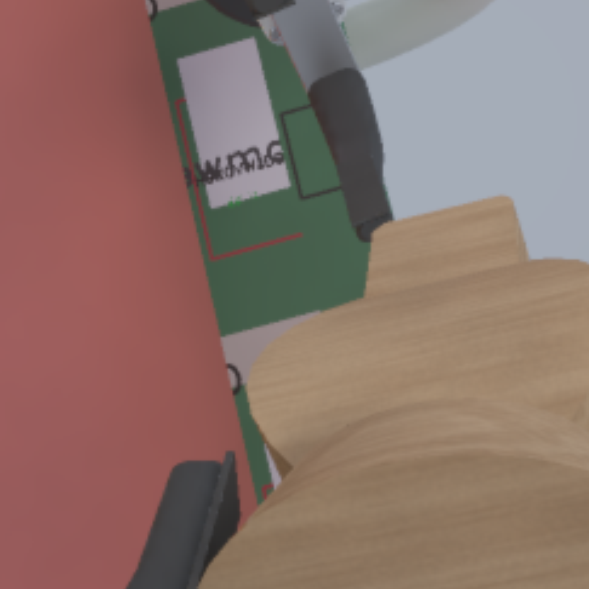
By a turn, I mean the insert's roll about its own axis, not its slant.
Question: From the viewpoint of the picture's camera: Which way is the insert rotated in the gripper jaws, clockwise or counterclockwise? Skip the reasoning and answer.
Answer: Counterclockwise
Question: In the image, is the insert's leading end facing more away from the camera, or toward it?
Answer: Away
